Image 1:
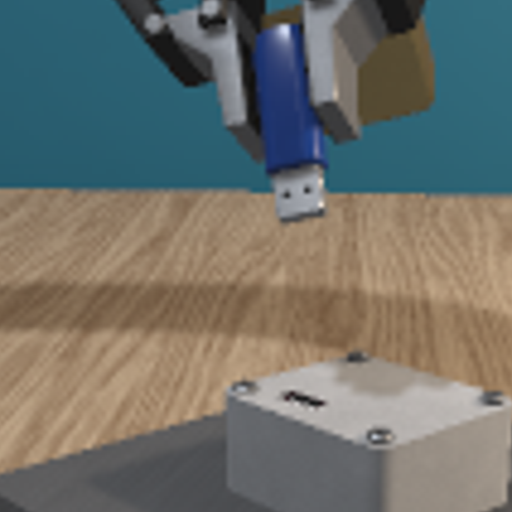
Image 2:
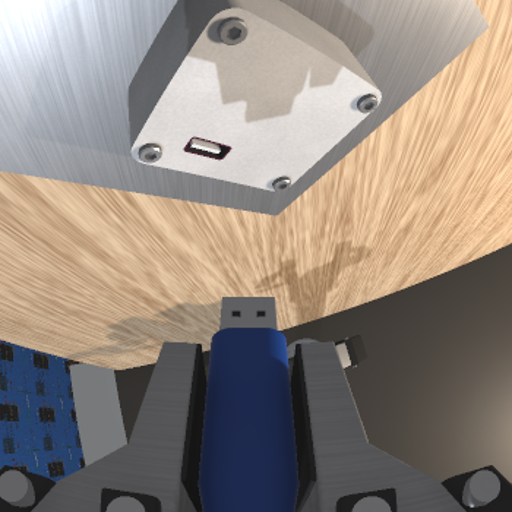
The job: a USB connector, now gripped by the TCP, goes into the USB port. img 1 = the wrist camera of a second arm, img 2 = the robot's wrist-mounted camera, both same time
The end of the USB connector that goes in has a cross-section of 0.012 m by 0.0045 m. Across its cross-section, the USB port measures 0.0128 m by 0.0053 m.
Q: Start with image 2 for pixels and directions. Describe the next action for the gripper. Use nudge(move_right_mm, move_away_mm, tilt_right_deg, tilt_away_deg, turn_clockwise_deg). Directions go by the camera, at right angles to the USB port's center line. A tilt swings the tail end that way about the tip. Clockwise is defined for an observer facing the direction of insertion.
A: nudge(-0.1, -0.2, 10, 32, 32)
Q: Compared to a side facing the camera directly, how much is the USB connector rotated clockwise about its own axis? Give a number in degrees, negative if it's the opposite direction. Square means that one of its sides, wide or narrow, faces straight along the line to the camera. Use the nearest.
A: 0
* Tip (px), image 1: x=302, y=217
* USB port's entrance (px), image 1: x=302, y=399
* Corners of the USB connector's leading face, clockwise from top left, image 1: x=276, y=219, x=323, y=209, x=328, y=215, x=282, y=225
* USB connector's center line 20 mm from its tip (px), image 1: x=293, y=141
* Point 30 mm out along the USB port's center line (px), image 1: x=302, y=286
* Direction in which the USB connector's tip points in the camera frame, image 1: [0.11, 0.98, -0.17]
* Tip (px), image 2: x=248, y=303
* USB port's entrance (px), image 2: x=207, y=148
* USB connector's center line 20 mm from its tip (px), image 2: x=248, y=374
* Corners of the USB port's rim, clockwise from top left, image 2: x=193, y=137, x=230, y=147, x=221, y=159, x=184, y=149
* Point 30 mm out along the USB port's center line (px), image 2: x=230, y=238
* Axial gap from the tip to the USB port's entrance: 47.3 mm
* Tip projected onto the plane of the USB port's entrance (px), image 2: x=208, y=149
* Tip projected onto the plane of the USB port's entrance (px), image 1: x=302, y=400
